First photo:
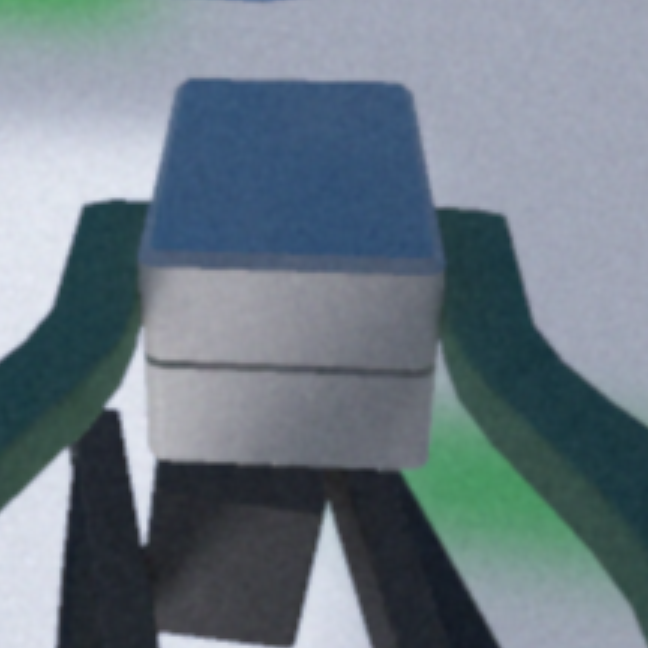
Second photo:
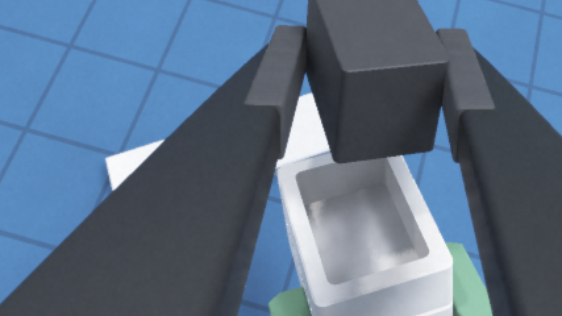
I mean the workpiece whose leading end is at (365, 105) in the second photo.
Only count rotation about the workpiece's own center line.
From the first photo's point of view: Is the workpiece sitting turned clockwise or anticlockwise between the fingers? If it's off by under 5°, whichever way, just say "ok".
clockwise
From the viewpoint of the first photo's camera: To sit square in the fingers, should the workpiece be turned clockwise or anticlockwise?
anticlockwise
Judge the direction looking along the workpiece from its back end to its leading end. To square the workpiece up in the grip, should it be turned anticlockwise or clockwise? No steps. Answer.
clockwise
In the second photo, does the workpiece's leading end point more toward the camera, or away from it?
away
